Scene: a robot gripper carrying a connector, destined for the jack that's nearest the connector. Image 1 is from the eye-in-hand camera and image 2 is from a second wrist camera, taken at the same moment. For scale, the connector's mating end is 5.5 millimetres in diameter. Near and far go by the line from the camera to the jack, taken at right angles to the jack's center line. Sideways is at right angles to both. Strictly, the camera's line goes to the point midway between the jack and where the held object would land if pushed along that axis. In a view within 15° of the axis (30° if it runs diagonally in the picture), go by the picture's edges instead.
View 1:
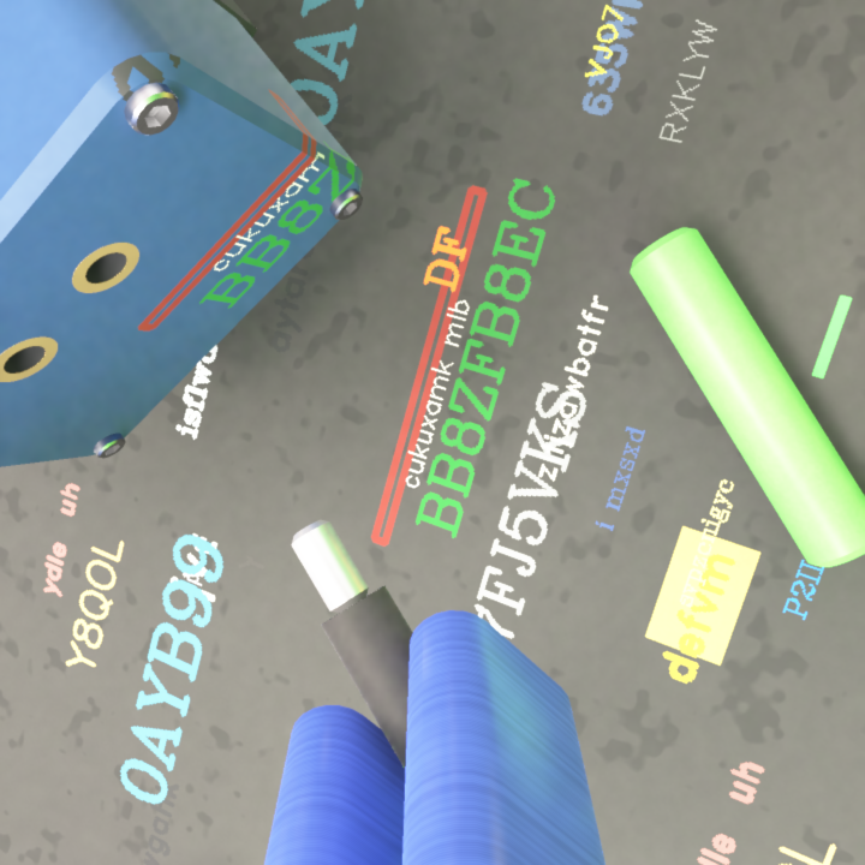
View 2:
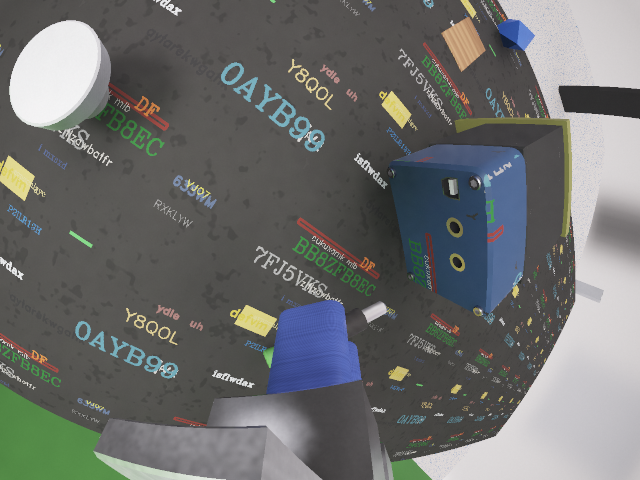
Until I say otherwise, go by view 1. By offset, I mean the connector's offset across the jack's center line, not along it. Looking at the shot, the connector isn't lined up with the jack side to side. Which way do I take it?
Left

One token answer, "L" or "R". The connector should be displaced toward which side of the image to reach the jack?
L

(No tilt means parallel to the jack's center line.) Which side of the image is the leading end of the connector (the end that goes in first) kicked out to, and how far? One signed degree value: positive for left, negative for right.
-6°

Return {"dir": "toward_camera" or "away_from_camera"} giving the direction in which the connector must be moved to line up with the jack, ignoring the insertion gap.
{"dir": "toward_camera"}

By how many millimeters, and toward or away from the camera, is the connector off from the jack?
4 mm away from the camera.

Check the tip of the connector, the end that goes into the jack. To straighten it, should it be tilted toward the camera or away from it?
Away from it

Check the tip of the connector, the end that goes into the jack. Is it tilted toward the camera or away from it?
Toward the camera

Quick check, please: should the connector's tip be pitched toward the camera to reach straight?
No
